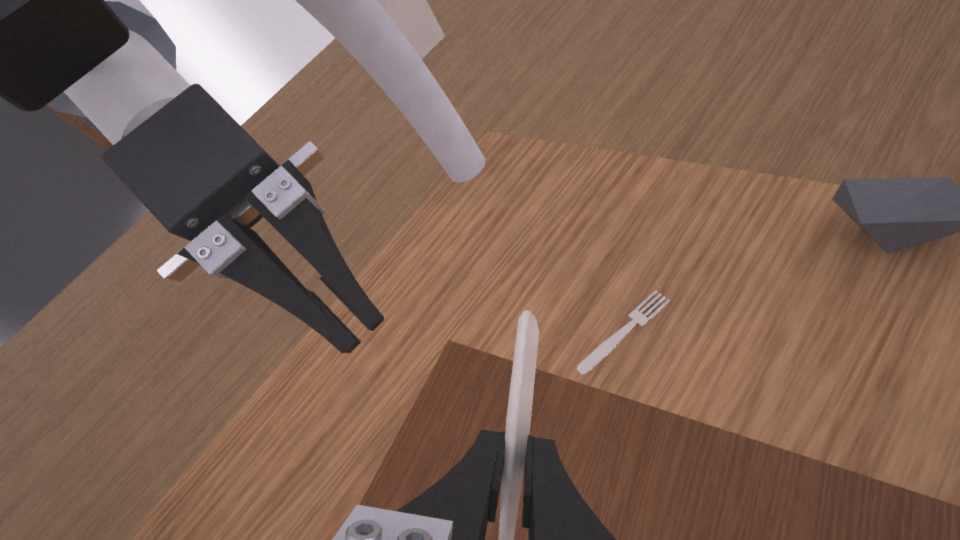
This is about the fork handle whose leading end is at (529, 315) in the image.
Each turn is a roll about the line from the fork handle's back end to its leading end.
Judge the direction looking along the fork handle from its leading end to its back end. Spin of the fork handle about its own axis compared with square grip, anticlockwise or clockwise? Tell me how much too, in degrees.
Clockwise, 23.8°
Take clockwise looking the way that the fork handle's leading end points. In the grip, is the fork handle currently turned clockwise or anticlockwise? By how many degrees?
Anticlockwise, 23.8°
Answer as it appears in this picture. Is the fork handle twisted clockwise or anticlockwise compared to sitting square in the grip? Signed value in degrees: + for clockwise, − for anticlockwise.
-23.8
